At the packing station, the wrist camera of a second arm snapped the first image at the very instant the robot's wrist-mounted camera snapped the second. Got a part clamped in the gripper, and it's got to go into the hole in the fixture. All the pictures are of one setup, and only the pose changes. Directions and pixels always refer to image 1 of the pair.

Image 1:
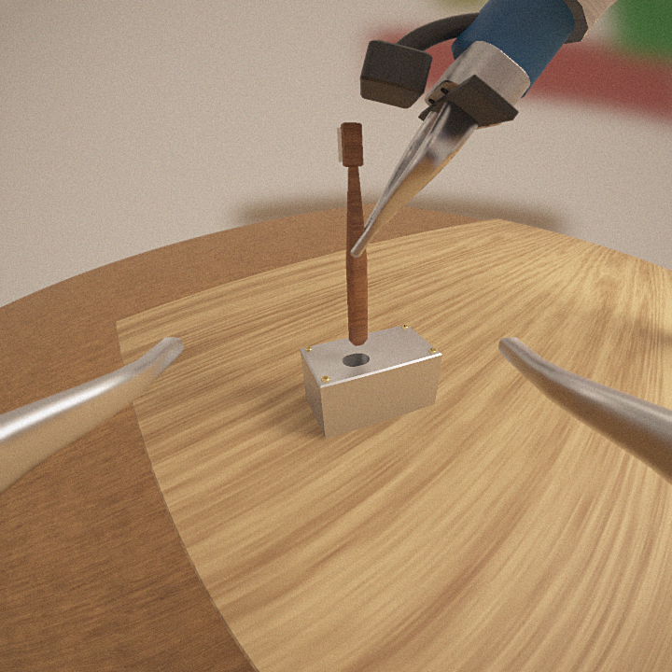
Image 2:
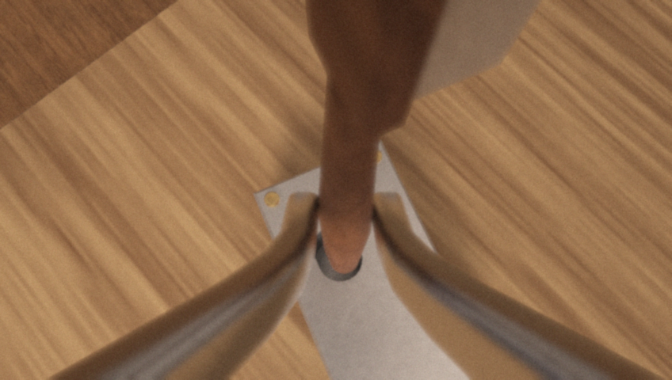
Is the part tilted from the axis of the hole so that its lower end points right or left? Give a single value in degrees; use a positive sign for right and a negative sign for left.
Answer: 0
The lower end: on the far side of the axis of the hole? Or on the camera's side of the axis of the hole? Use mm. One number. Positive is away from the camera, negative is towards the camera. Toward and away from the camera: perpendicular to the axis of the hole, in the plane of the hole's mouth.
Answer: 1.0
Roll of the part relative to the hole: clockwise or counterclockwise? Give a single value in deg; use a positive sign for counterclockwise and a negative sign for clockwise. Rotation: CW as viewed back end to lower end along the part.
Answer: 0
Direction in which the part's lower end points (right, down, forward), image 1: [0.05, 0.86, 0.50]
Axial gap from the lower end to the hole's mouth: 12.7 mm

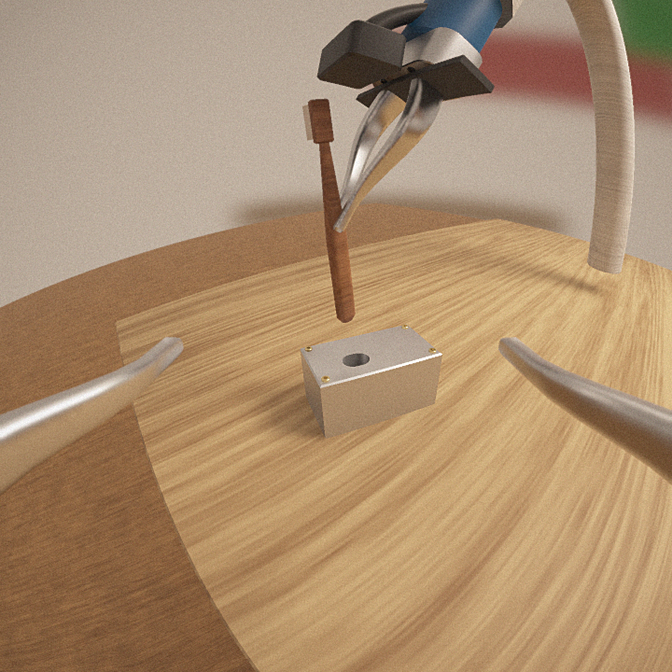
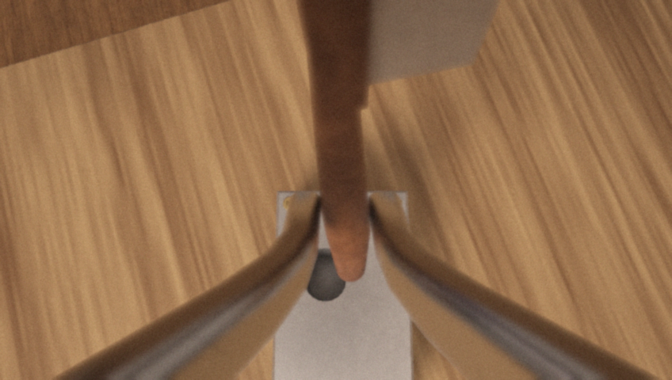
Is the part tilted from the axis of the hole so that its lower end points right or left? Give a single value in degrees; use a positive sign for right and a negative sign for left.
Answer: 4
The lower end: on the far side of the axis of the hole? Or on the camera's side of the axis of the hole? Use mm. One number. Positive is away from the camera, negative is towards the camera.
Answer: 6.9
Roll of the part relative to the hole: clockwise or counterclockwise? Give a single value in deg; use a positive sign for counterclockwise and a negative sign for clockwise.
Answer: 11
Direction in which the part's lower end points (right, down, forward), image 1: [0.12, 0.83, 0.55]
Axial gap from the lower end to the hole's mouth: 27.8 mm
